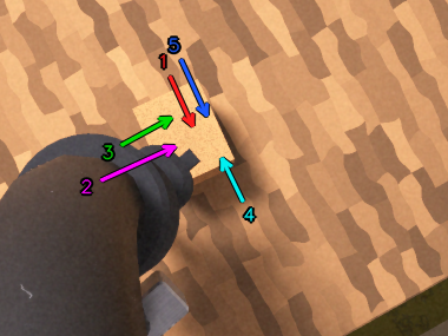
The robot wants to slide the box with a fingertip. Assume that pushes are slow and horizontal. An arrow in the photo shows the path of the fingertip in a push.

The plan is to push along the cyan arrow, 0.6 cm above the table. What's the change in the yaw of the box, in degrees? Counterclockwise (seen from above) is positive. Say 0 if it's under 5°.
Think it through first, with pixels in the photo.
The push goes from (242, 200) to (222, 159).
In the photo, it goes mostly up.
The center of mass is at (186, 140). Projected to the push's height, it's at (188, 145).
The push's line passes right of the center of mass.
Pushing up, right of the center of mass, turns it counterclockwise.
Answer: 21
